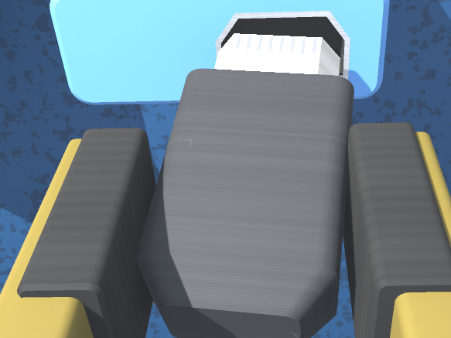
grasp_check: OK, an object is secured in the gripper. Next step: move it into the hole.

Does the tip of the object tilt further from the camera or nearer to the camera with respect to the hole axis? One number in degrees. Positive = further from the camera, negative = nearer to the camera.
-17
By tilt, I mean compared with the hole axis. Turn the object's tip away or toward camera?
away
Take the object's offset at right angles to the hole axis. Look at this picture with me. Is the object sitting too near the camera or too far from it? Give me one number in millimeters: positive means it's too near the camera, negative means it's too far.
-1 mm
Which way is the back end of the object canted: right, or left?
It's canted left.
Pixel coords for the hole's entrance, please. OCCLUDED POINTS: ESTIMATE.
(282, 48)
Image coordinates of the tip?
(279, 58)
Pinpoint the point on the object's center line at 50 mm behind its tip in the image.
(233, 324)
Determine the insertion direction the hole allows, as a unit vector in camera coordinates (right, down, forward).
[0.01, -0.64, 0.77]
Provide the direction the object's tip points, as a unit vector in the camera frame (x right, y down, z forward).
[0.13, -0.83, 0.55]
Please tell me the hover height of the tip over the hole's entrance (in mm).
3 mm
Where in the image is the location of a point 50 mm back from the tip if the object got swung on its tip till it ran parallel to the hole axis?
(280, 256)
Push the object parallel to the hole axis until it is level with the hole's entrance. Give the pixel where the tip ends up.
(279, 51)
